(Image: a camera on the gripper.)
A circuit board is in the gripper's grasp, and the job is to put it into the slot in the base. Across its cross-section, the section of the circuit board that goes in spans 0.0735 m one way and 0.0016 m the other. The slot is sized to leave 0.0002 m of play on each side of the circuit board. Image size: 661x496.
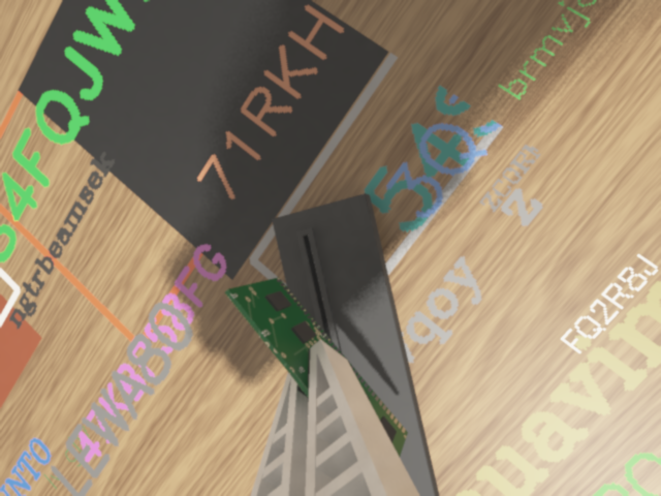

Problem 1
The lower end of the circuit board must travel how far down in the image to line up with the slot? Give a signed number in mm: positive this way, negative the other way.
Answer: -7.4
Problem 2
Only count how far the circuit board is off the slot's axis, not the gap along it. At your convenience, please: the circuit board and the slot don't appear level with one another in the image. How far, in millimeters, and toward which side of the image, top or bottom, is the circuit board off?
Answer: Toward the bottom, 7.4 mm
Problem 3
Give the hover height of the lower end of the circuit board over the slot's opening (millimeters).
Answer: 13.0
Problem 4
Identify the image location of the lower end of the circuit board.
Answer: (339, 352)
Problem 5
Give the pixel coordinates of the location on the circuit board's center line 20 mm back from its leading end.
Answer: (322, 368)
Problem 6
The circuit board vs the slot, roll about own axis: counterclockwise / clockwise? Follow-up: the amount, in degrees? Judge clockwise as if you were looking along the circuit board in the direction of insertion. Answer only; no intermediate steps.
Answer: 29° counterclockwise
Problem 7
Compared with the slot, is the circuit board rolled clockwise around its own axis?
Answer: No
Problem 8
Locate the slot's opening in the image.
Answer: (325, 324)
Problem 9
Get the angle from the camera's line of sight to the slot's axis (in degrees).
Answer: 22
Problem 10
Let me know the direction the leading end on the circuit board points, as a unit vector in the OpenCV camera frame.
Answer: [0.30, -0.03, 0.95]
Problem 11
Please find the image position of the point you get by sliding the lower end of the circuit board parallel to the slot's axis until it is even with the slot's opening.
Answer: (348, 344)
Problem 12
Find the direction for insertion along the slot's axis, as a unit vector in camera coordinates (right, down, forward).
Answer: [0.30, -0.04, 0.95]
